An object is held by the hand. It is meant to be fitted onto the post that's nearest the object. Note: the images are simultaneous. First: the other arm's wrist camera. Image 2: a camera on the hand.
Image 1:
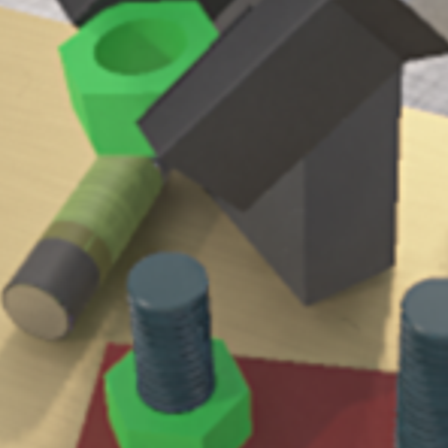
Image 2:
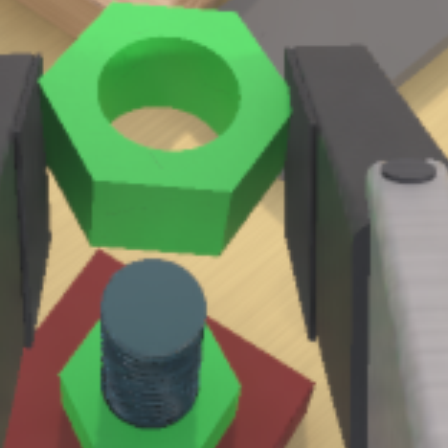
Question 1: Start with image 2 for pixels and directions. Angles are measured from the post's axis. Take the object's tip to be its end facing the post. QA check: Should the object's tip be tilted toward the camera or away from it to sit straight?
The tip should be tilted 5° away from the camera.
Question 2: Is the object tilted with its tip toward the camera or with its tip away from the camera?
It's tilted 5° with its tip toward the camera.
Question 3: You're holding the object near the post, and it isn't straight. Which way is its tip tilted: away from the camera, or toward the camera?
toward
